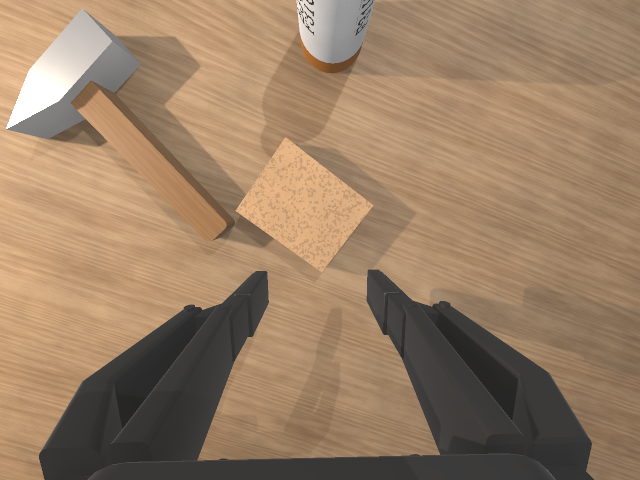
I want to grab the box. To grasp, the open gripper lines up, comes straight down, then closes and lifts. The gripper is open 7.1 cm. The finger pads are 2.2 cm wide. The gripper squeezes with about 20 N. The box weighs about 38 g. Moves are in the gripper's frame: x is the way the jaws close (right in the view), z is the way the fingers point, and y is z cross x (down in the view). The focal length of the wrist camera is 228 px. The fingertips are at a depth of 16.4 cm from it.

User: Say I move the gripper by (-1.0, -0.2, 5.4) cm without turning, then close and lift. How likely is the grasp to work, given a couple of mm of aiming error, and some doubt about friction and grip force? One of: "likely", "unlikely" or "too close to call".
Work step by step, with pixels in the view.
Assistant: Open fingertips: (269, 265) and (343, 264)
Their height above the table: 1.4 cm
Way in: clear.
The fingers overlap it by 0.6 cm from their tips.
They meet a corner or a slope.
That's too steep for friction to hold.
Answer: unlikely

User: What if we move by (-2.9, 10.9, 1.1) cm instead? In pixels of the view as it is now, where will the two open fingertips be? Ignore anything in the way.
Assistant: (242, 406) and (326, 405)

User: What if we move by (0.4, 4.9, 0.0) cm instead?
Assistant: (277, 349) and (371, 347)
